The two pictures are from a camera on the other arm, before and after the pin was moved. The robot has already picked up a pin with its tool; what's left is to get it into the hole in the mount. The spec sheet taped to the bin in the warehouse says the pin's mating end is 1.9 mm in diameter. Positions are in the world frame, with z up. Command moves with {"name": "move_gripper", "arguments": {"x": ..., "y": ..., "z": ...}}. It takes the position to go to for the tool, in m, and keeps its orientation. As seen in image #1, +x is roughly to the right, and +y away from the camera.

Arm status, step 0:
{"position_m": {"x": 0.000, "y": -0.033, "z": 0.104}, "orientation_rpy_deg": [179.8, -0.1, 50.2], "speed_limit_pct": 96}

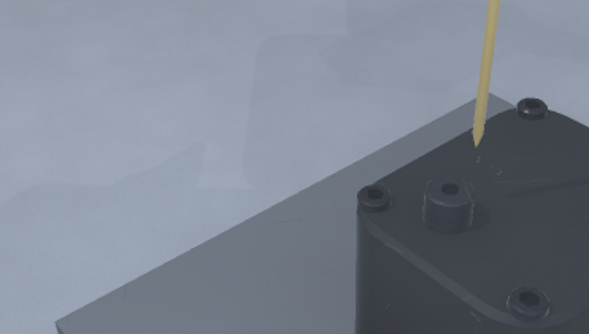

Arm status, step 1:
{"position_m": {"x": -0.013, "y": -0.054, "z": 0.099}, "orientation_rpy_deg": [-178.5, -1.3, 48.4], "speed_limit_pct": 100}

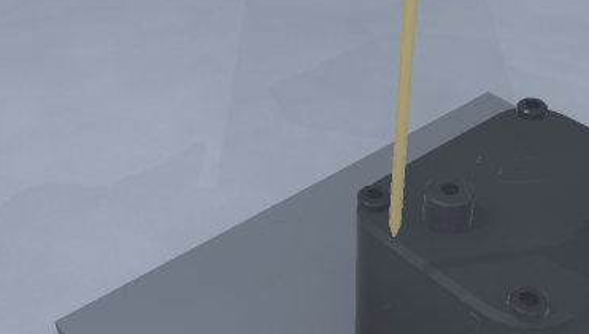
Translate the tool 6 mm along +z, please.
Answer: {"name": "move_gripper", "arguments": {"x": -0.013, "y": -0.054, "z": 0.105}}
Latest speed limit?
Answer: 100%
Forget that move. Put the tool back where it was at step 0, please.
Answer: {"name": "move_gripper", "arguments": {"x": 0.000, "y": -0.033, "z": 0.104}}
